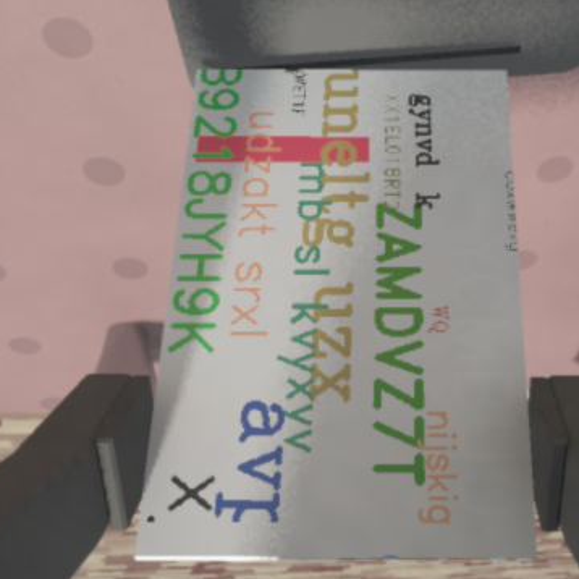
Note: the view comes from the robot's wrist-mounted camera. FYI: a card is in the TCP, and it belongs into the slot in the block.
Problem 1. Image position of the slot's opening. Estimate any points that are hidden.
[371, 61]

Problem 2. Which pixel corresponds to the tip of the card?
[351, 71]

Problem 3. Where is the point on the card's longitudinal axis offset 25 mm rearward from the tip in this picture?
[348, 188]

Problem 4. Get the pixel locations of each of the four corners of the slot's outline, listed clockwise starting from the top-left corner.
[223, 69], [516, 46], [515, 53], [225, 76]

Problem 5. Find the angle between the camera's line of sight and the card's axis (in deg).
46

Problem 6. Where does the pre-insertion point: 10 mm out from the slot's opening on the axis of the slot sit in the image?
[376, 100]

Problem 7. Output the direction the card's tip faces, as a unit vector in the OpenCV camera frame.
[0.00, -0.92, 0.40]

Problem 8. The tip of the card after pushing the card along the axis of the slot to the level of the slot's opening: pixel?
[349, 50]

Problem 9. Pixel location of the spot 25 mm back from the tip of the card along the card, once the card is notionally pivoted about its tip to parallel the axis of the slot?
[364, 178]

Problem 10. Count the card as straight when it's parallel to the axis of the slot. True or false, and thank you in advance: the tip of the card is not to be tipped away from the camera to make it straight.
False

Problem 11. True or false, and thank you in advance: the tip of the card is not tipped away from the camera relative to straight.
True

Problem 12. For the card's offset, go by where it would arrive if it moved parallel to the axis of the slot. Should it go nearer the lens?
No

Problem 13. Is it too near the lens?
Yes

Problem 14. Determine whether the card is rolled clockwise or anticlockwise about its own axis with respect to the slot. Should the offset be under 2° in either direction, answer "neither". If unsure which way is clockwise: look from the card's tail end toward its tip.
neither
